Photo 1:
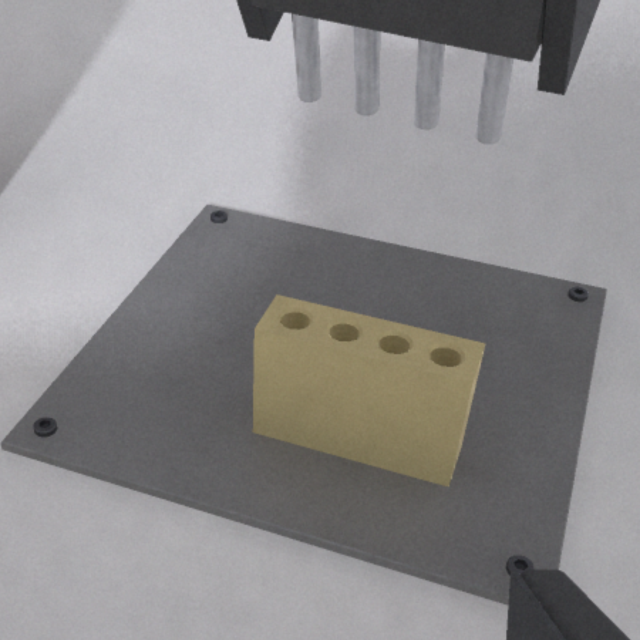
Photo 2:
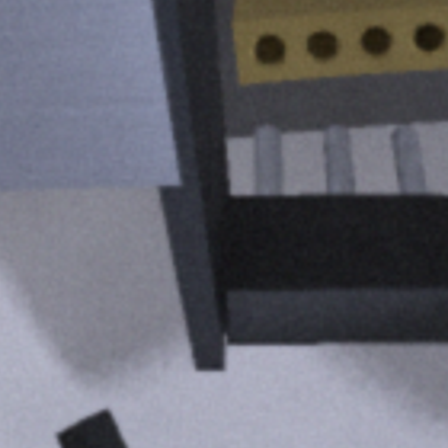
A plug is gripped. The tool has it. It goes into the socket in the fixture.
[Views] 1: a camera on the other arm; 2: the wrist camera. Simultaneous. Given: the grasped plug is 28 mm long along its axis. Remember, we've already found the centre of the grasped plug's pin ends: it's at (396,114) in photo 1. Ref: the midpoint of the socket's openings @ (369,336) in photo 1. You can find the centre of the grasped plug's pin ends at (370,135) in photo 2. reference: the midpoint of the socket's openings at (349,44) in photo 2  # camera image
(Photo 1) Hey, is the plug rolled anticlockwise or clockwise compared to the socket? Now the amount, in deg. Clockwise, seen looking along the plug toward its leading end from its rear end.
clockwise, 5°

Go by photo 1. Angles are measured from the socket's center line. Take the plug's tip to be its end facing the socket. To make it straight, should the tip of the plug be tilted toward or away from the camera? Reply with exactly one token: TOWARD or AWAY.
TOWARD

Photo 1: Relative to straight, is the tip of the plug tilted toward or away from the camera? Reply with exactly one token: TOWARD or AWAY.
AWAY

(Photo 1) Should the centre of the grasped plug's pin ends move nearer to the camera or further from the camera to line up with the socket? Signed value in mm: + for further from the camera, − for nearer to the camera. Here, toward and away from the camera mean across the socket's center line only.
+0.2
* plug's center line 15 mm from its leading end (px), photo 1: (399,7)
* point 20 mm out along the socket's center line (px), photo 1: (383,221)
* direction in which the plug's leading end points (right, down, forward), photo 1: [0.10, 0.53, 0.84]
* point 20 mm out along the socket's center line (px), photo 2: (359,88)
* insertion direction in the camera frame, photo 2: [-0.01, -0.63, 0.78]
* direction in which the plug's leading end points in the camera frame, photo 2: [-0.03, -0.83, 0.56]
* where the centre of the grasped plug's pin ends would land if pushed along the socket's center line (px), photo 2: (349,45)
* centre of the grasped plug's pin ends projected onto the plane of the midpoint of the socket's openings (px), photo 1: (368,337)
